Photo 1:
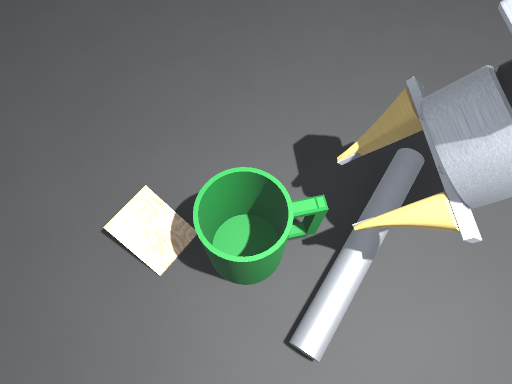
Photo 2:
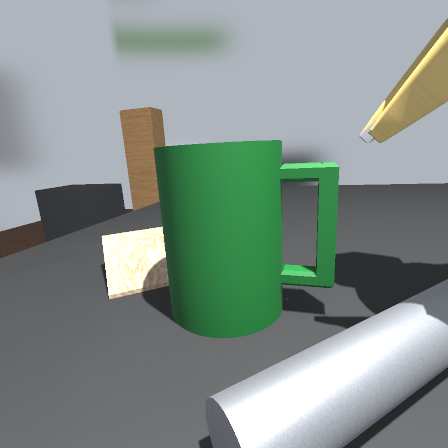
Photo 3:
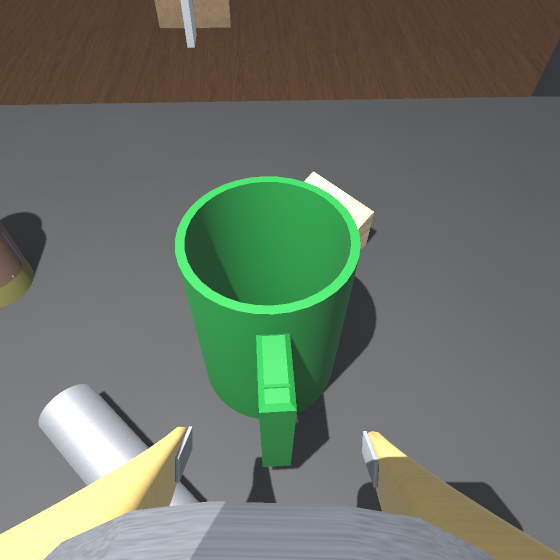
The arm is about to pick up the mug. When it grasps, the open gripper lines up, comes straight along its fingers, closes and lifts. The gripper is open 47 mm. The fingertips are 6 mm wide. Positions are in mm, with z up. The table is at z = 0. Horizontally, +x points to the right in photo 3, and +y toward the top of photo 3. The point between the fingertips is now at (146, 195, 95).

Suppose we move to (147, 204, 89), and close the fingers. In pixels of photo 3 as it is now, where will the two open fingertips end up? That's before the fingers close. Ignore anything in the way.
(202, 413) and (359, 417)

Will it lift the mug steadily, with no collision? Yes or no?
No

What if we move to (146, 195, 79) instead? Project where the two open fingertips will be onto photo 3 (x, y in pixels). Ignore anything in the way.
(200, 454) and (354, 458)

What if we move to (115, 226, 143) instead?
(45, 239) and (247, 244)

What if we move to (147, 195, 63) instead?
(209, 468) and (350, 472)

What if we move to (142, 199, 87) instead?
(186, 433) and (343, 437)

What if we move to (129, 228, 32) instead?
(183, 407) and (291, 410)

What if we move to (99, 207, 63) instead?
(75, 432) and (209, 435)
